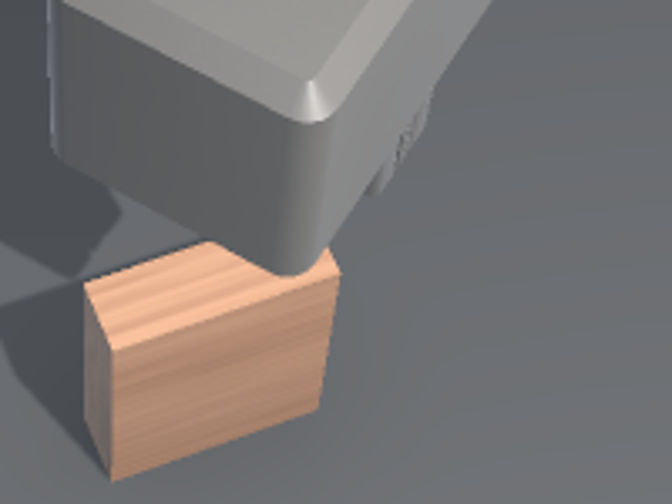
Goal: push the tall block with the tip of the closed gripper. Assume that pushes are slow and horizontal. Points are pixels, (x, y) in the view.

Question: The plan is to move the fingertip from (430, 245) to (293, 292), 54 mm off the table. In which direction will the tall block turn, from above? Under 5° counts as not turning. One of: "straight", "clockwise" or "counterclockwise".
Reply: straight
